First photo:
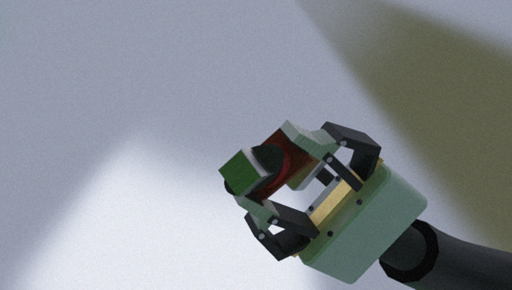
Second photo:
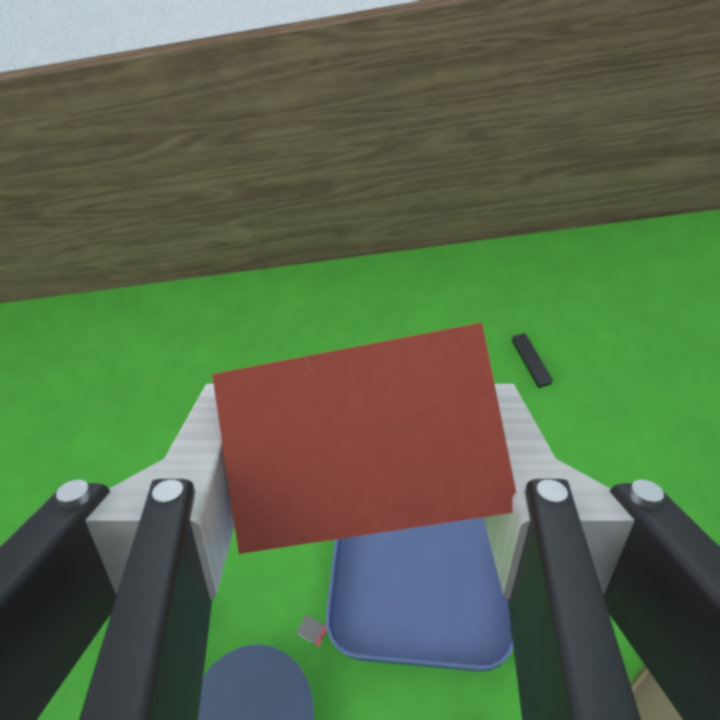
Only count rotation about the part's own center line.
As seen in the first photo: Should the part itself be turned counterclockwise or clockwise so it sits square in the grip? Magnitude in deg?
10 degrees counterclockwise

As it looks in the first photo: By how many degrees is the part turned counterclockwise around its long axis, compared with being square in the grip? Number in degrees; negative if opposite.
-10

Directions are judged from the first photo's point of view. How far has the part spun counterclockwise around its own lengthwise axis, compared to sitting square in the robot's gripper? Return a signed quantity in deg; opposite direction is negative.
-10

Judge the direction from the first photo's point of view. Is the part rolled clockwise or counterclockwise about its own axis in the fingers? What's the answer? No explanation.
Clockwise
